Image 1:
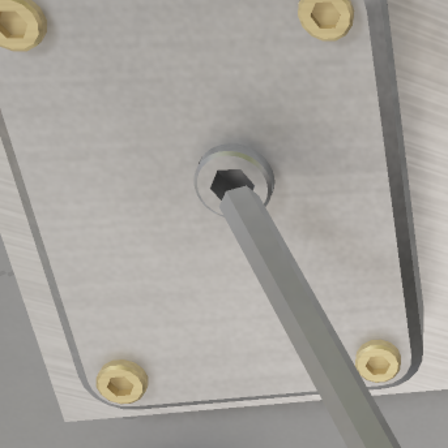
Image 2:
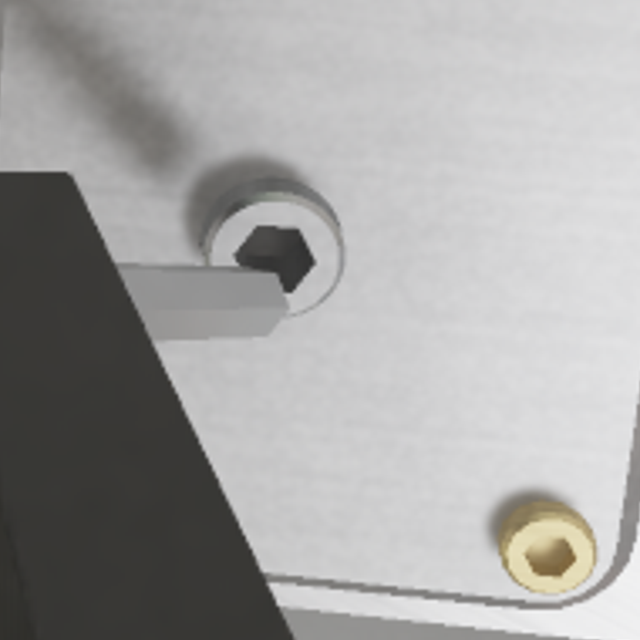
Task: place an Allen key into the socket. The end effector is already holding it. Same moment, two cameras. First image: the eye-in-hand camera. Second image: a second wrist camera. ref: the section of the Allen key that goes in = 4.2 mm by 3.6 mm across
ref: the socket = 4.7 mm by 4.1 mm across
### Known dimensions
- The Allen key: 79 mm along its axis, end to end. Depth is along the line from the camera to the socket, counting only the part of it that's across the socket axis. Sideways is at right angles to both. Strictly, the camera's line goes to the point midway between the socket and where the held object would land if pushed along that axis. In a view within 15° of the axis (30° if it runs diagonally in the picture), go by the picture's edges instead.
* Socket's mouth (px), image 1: (232, 187)
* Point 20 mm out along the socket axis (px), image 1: (199, 268)
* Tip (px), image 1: (238, 199)
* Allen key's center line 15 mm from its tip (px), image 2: (167, 302)
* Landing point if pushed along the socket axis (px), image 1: (245, 181)
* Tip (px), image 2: (255, 301)
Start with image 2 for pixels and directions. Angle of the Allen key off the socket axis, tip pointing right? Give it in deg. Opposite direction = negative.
16.9
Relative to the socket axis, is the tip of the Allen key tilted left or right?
Right
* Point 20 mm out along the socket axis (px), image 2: (305, 416)
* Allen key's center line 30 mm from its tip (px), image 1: (351, 405)
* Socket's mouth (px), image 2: (274, 258)
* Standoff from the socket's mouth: 5.0 mm
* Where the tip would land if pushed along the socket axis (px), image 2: (249, 265)
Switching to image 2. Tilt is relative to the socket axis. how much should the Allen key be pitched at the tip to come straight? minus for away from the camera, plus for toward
+27.3°
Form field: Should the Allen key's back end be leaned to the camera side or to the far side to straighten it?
The back end should be leaned 27.3° to the far side.
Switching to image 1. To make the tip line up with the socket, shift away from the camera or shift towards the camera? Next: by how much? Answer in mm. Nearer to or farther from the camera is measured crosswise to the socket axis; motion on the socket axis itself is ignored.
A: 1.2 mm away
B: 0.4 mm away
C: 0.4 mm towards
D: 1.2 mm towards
A
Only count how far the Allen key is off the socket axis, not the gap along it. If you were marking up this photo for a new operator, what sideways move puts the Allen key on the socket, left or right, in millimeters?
Left, 1.0 mm
